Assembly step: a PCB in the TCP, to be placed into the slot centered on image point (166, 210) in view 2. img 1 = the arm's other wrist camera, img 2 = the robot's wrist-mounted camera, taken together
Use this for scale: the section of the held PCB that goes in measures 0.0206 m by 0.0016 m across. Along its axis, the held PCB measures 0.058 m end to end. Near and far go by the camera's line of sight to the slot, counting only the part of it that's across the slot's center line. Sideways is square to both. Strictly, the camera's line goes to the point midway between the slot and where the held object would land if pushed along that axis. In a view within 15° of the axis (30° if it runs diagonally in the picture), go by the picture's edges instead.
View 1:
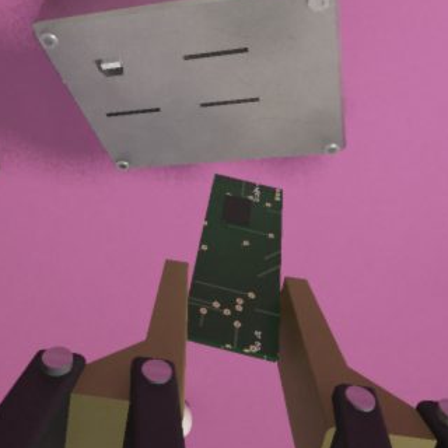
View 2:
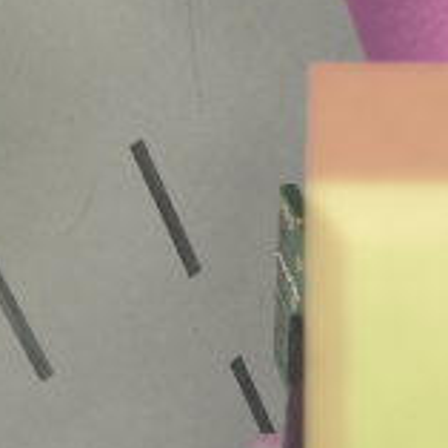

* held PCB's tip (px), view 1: [248, 183]
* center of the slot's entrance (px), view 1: [229, 102]
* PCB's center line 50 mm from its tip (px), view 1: [231, 318]
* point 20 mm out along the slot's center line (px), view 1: [226, 148]
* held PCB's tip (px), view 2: [283, 272]
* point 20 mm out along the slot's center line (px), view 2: [249, 265]
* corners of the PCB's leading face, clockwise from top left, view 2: [279, 184], [295, 182], [287, 356], [272, 358]
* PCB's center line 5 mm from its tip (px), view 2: [294, 298]
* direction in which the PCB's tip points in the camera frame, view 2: [-0.25, -0.41, 0.88]
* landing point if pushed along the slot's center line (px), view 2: [125, 169]
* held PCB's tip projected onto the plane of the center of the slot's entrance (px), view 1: [251, 94]
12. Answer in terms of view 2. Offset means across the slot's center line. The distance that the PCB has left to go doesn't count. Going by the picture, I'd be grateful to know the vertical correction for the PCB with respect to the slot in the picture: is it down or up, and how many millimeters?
Down, 1.4 mm
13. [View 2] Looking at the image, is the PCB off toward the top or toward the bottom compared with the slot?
It's off toward the top of the image.
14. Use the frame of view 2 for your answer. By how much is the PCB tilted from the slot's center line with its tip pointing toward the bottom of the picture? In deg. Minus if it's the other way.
-17.5
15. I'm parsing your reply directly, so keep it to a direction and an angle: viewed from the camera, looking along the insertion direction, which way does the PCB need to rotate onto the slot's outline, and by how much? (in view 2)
counterclockwise 21.9°
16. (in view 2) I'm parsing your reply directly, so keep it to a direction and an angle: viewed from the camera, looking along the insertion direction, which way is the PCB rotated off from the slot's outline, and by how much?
clockwise 21.9°
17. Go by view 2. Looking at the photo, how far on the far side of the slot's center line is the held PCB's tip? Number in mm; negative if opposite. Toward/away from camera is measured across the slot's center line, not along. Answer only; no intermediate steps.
-8.4
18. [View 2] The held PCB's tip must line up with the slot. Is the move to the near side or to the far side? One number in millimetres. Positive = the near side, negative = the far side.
-8.4
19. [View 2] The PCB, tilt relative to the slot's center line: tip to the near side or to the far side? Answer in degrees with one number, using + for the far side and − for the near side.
10.3
